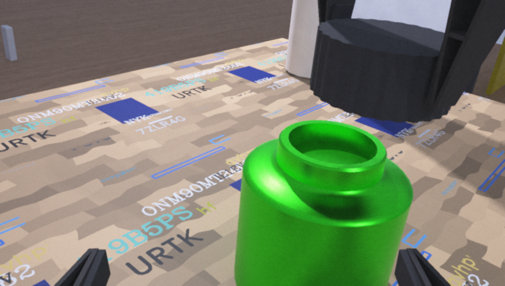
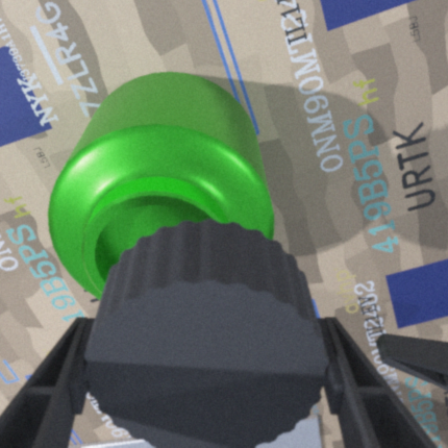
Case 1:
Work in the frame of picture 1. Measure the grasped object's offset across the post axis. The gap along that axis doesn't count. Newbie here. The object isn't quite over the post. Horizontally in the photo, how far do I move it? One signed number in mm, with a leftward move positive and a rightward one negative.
+15.0 mm

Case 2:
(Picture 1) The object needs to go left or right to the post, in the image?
Left

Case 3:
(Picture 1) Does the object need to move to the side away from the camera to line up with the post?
Yes

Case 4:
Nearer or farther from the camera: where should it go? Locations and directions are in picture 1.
farther
